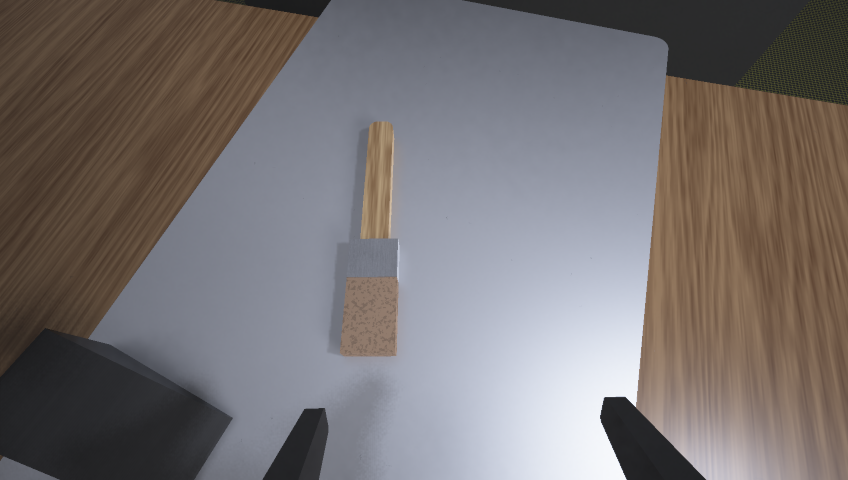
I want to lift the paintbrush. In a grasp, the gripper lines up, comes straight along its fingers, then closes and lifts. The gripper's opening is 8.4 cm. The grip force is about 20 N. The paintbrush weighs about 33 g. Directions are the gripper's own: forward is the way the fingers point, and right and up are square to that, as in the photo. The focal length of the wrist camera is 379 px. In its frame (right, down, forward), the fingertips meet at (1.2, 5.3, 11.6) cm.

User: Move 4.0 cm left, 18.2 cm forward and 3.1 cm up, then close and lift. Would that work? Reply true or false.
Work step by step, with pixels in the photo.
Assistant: Open fingertips: (320, 175) and (438, 170)
Their height above the table: 1.0 cm
Way in: clear.
The fingers overlap it by 0.9 cm from their tips.
Width at the pads: 1.8 cm
Once gripped, the pads press on it head-on.
Weight: about 33 g
Center of mass: (375, 237)
The pads can hold that.
Answer: true
